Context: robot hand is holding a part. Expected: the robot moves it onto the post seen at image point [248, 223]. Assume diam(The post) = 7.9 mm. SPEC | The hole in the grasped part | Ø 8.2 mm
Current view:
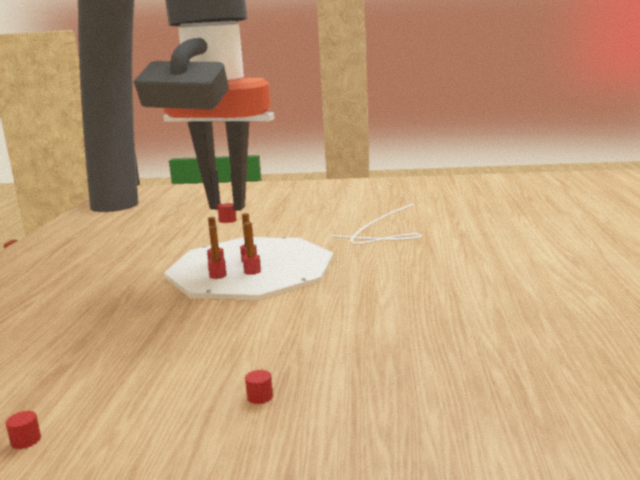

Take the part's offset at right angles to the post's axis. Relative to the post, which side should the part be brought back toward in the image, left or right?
Right
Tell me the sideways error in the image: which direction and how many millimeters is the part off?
Left, 19.2 mm
